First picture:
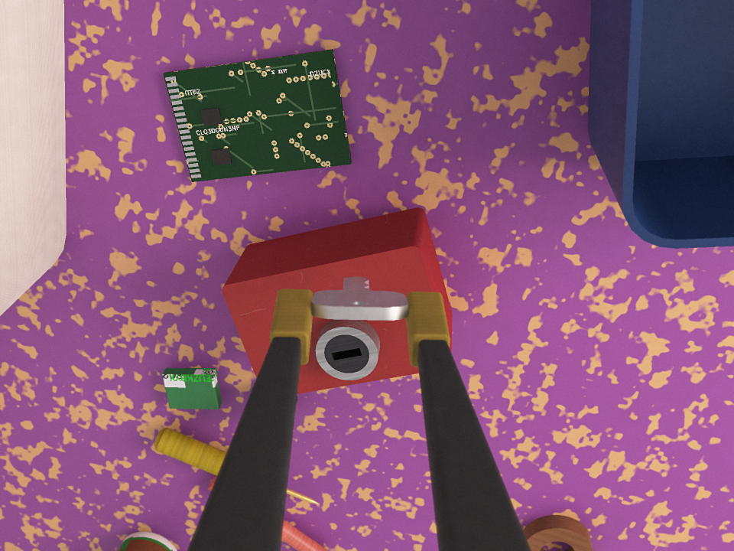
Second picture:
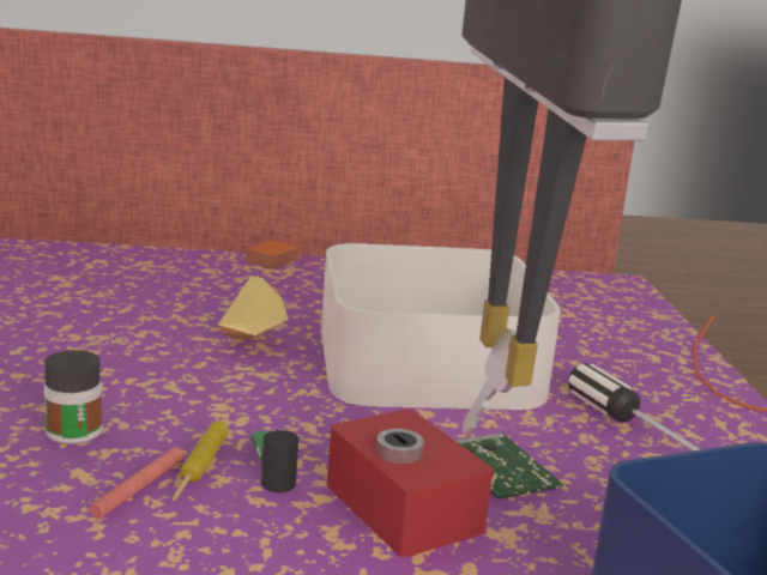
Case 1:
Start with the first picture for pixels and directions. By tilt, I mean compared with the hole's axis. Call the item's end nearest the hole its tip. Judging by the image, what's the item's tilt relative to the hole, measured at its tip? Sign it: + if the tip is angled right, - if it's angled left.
-2.9°
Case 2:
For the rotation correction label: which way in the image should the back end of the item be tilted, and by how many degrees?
Left, 2.9°
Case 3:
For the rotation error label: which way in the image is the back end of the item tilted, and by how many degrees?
Right, 2.9°
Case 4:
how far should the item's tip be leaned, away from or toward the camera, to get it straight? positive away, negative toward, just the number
-20.0°
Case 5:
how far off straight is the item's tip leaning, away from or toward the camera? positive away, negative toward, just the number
+20.0°
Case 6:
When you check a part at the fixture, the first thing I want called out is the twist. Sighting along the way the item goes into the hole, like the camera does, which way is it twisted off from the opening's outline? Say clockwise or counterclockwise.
clockwise
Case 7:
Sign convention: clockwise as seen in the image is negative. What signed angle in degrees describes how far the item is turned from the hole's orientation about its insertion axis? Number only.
-16.4
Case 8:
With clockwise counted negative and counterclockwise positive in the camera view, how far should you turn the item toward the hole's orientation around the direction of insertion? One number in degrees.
+16.4°
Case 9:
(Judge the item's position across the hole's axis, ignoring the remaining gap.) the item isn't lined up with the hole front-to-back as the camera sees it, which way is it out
forward, toward the camera
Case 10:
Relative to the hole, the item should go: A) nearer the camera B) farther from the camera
B
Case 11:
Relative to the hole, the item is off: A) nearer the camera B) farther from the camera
A
